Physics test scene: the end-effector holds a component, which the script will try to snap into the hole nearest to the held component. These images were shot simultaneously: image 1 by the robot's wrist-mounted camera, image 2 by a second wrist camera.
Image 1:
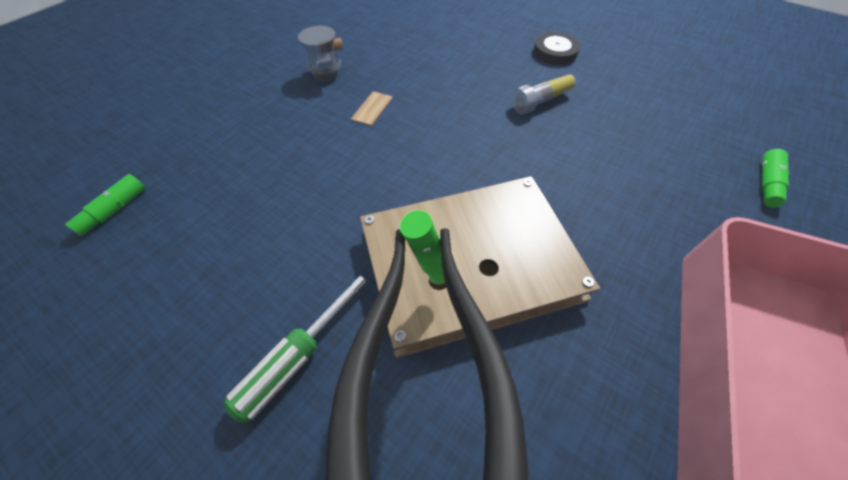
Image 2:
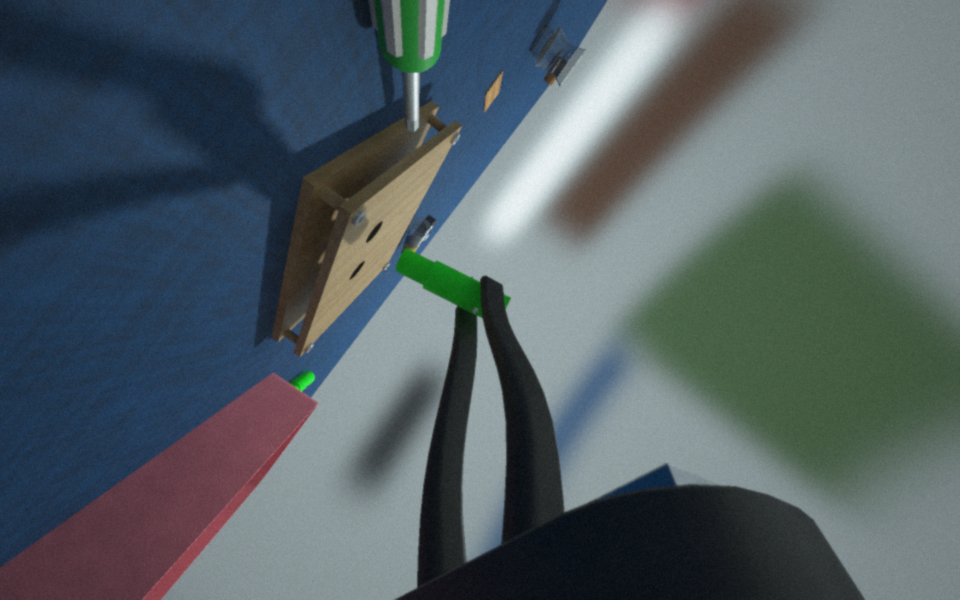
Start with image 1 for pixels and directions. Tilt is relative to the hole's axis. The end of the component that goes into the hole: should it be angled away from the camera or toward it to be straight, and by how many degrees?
Toward the camera, 3°

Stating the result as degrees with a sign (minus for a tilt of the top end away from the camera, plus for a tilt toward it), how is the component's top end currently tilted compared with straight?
+3°

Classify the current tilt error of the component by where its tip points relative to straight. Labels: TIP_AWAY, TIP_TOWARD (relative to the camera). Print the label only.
TIP_AWAY

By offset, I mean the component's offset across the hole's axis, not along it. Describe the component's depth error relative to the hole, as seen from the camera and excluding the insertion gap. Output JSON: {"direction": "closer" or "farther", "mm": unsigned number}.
{"direction": "closer", "mm": 5.8}

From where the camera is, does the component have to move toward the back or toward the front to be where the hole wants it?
back

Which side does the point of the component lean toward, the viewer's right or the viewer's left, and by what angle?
The viewer's right, 13°

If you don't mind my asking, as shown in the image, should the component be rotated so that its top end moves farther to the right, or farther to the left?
Its top end should move 13° farther to the right.
